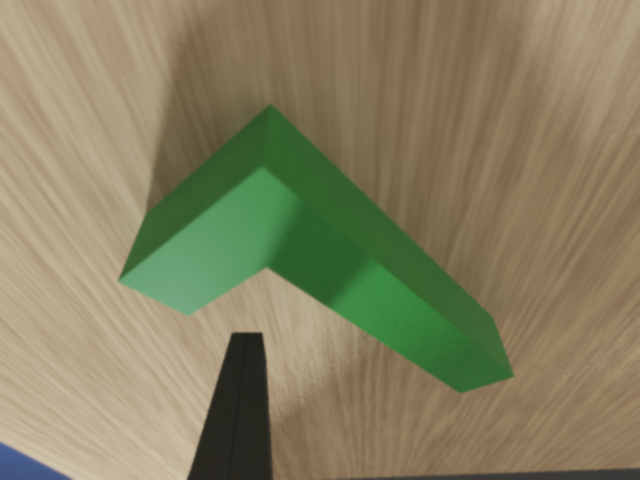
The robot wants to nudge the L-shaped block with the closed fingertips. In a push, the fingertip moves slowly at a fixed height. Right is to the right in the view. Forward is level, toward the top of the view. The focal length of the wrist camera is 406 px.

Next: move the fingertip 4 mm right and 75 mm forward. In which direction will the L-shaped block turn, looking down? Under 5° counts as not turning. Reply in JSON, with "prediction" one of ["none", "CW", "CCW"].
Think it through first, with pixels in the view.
The push goes from (250, 342) to (220, 134).
In the view, it goes mostly up.
The center of mass is at (353, 275). Projected to the push's height, it's at (355, 290).
The push's line passes left of the center of mass.
Pushing up, left of the center of mass, turns it clockwise.
Answer: {"prediction": "CW"}

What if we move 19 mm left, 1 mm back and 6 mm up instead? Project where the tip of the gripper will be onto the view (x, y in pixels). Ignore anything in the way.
(187, 363)

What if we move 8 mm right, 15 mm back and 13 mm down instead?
(281, 331)

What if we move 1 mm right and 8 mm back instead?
(255, 354)
